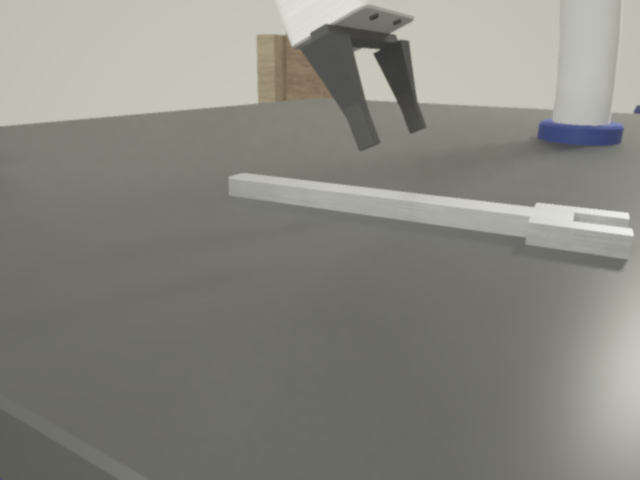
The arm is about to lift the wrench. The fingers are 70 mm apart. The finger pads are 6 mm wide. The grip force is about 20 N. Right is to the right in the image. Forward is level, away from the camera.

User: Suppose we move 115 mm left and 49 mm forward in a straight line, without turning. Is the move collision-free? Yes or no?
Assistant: Yes
